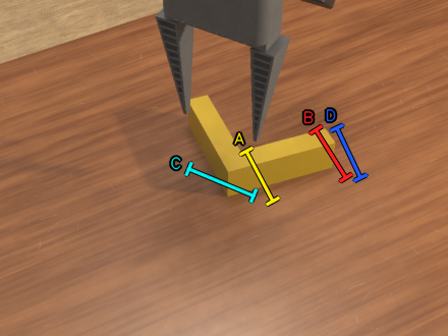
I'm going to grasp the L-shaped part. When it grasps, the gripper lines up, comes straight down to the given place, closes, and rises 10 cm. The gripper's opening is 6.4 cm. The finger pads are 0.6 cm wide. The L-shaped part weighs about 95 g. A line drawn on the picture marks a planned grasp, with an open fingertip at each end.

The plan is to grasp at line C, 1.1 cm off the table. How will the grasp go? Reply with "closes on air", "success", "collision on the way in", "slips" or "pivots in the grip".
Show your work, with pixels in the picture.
Open fingertips: (188, 168) and (253, 195)
Way in: clear.
The fingers overlap it by 1.9 cm from their tips.
They meet a corner or a slope.
That's too steep for friction to hold.
Answer: slips
